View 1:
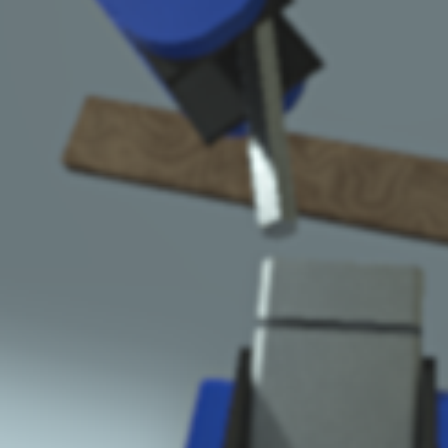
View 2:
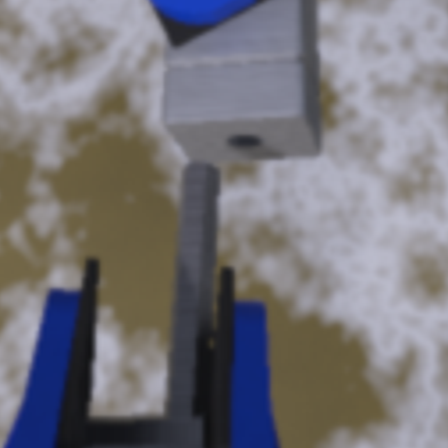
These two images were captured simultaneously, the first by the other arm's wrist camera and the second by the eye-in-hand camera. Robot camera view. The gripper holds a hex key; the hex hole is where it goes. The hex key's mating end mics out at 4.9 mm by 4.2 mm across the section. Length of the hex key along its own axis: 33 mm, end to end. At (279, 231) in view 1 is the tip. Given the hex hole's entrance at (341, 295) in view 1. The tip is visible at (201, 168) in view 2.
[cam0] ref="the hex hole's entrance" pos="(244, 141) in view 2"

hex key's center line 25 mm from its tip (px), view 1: (257, 53)
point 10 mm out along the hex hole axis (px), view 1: (346, 216)
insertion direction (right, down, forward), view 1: [-0.03, 0.78, -0.63]
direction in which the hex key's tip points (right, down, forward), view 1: [0.17, 0.77, -0.61]
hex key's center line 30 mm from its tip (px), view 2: (184, 433)
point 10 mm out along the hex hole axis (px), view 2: (244, 220)
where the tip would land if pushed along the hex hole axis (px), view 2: (201, 124)
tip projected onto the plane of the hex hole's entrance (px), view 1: (274, 276)
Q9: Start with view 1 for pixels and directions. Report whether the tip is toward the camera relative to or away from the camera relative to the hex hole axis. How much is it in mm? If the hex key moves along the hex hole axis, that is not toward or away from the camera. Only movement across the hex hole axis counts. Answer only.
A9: toward, 3.7 mm
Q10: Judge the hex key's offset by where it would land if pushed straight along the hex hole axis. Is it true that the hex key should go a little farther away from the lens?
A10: Yes
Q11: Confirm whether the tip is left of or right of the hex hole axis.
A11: left
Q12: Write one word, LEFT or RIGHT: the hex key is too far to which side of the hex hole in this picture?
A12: LEFT
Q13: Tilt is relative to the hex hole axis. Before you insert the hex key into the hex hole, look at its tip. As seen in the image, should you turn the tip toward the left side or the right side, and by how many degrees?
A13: The left side, 11.3 degrees
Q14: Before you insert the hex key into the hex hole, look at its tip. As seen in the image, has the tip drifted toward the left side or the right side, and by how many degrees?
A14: The right side, 11.3 degrees
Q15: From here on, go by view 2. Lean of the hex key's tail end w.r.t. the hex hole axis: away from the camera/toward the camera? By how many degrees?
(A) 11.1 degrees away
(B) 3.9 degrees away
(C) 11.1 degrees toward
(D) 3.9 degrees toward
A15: C
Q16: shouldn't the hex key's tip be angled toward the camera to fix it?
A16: yes
